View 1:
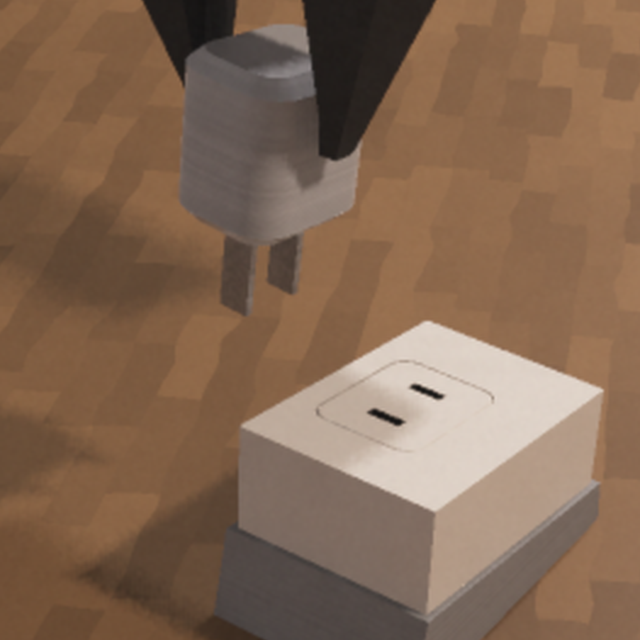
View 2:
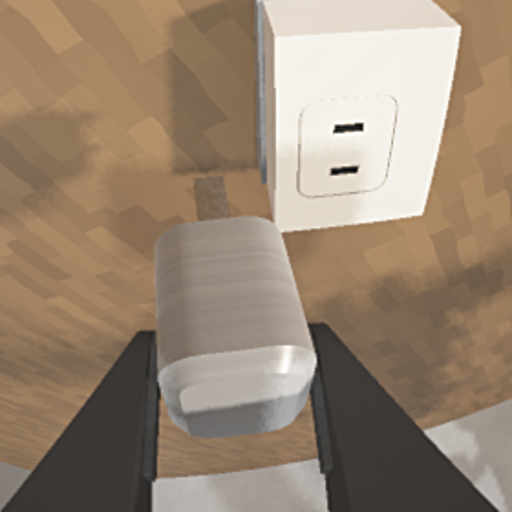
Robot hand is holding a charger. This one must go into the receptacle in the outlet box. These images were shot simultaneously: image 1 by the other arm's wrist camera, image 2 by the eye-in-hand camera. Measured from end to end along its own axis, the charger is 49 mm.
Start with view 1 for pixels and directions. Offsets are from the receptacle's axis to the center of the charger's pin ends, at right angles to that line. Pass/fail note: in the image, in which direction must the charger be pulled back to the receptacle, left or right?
Right

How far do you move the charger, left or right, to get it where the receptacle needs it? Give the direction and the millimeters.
27.7 mm right

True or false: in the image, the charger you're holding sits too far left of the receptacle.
True

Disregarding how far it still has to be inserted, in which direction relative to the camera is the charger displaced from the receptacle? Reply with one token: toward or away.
away

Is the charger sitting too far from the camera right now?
Yes

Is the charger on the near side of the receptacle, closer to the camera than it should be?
No

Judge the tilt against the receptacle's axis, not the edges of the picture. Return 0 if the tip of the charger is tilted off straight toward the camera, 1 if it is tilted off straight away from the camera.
1

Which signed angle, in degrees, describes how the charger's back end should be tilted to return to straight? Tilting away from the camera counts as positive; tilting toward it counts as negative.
+3°

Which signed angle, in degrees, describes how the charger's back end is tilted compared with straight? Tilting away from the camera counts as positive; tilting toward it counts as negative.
-3°

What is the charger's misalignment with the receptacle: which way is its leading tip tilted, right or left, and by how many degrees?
Left, 4 degrees
